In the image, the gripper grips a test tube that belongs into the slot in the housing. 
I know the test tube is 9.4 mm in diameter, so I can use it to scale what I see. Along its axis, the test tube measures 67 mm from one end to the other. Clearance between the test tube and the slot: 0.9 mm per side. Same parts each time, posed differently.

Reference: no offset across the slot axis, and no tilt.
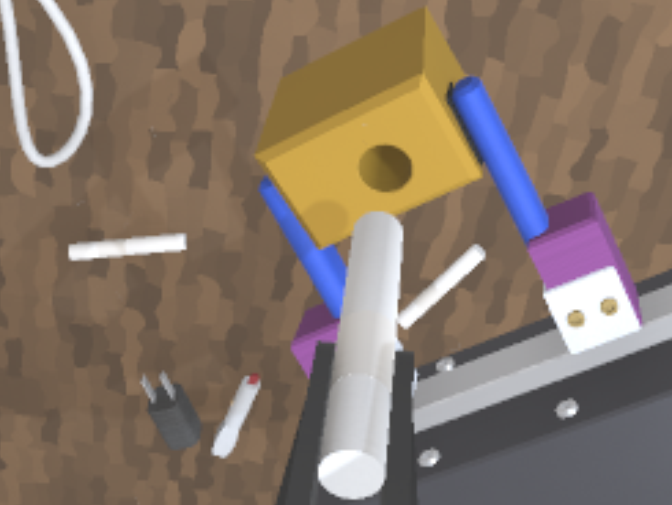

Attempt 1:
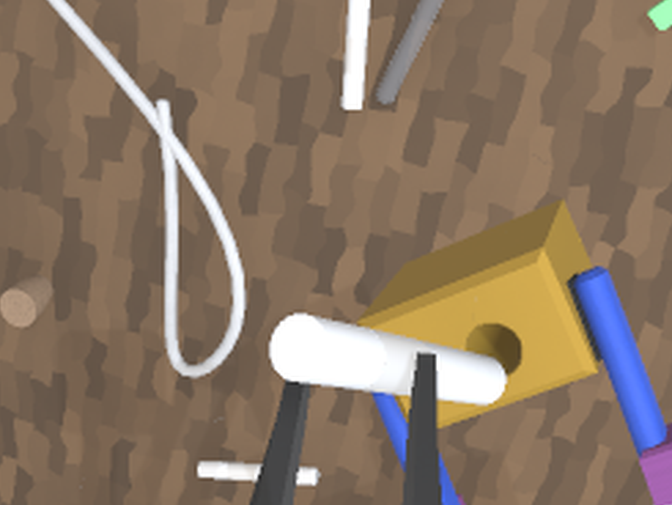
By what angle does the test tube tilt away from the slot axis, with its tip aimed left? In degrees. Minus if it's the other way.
-22

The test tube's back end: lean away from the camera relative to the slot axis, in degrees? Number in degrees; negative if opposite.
-18

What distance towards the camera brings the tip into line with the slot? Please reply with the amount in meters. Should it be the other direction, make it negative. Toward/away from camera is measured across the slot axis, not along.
0.0053

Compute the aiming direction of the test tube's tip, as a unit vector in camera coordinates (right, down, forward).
[0.52, 0.04, 0.85]

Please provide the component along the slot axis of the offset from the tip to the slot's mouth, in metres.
0.0022 m

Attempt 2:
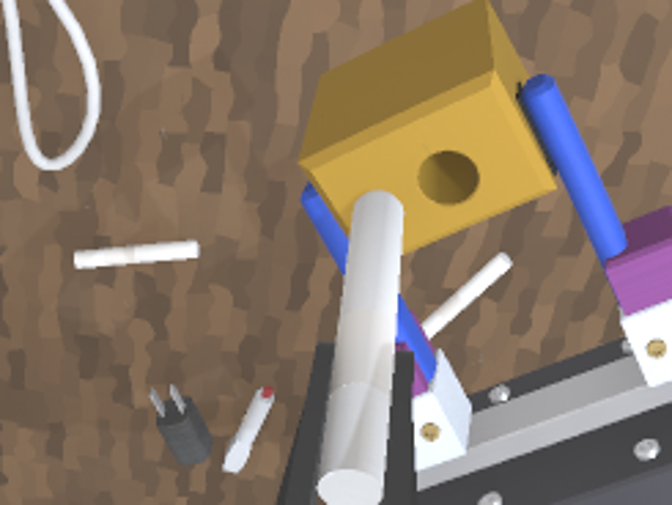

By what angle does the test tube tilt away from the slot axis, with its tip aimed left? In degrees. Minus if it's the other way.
0

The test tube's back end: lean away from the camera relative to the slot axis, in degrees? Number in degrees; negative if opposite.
7

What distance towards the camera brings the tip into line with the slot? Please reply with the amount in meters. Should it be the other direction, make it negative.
0.0068

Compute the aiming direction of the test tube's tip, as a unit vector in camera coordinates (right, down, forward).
[0.10, -0.73, 0.67]

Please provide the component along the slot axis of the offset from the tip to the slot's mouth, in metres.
0.0007 m

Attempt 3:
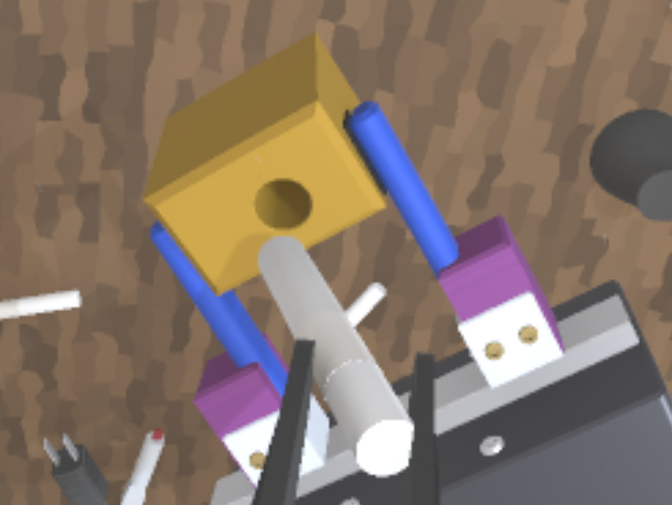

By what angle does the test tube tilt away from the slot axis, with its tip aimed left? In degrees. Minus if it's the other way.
14

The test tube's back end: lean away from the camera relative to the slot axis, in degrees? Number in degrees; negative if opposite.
-6

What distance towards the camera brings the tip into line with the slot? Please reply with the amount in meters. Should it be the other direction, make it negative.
0.0057

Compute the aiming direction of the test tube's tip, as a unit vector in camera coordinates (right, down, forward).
[-0.26, -0.52, 0.81]

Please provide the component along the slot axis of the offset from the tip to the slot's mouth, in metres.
0.0102 m

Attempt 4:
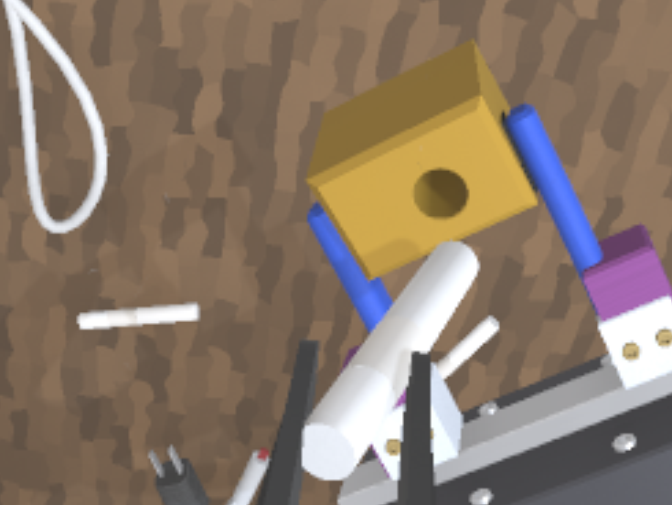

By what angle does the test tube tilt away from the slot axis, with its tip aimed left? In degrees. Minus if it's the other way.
-17

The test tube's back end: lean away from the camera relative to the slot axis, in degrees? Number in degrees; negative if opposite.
-3

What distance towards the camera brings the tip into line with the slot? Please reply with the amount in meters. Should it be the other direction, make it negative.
0.0050

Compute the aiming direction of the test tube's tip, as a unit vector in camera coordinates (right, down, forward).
[0.38, -0.51, 0.77]

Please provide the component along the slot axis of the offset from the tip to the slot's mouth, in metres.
0.0205 m

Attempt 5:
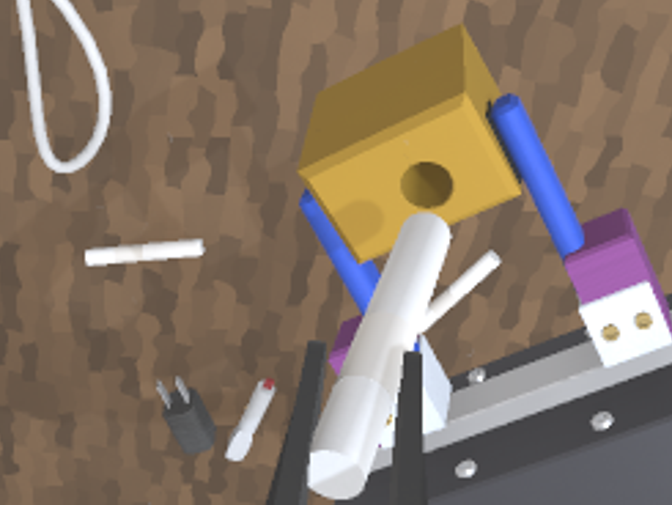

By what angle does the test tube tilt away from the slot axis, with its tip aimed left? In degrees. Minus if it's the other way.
-10

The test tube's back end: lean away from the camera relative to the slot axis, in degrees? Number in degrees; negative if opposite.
1

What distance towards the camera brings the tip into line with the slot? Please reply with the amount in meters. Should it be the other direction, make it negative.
-0.0051

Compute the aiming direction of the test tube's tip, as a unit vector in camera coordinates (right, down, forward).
[0.27, -0.64, 0.72]

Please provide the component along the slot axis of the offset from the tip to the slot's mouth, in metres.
0.0277 m

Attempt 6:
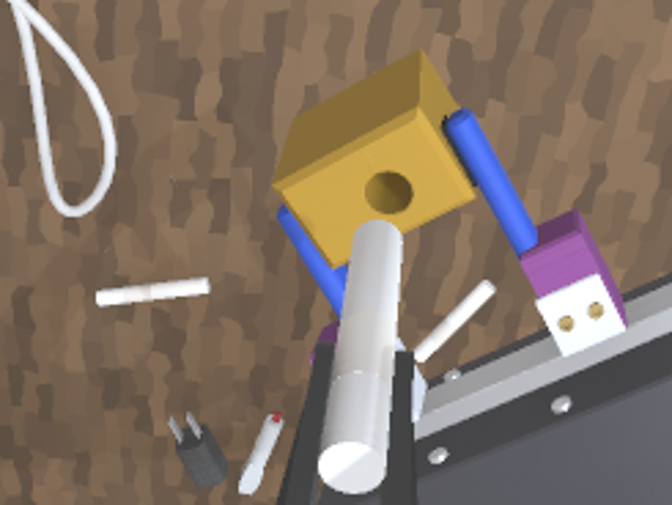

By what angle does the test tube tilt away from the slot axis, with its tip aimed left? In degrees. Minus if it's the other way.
0

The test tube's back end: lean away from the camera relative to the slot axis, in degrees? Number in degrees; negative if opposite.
0

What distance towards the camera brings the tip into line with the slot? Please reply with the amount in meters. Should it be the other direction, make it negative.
-0.0130

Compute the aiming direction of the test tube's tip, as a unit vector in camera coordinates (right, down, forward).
[0.10, -0.61, 0.79]

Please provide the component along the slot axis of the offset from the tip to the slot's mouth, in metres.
0.0469 m
